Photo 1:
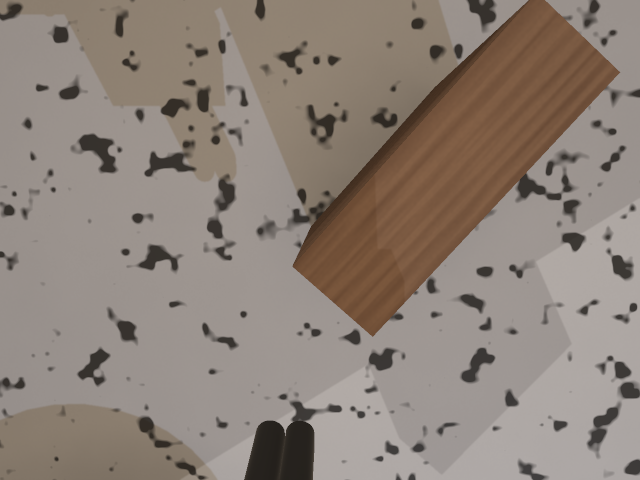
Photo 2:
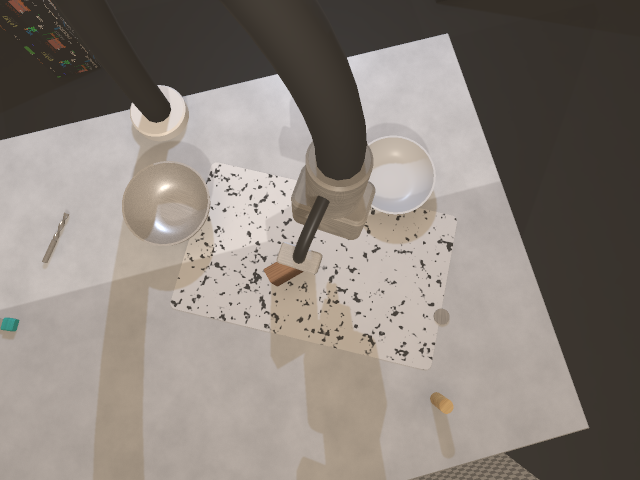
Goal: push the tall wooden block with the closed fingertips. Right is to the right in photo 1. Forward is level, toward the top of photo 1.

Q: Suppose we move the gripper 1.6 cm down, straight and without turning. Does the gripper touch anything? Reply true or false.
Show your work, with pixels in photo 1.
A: Path of the gripper's tip: [285, 435] to [291, 406]
Height above the table: 5.9 cm to 4.3 cm
Nothing is in the way.
Answer: false
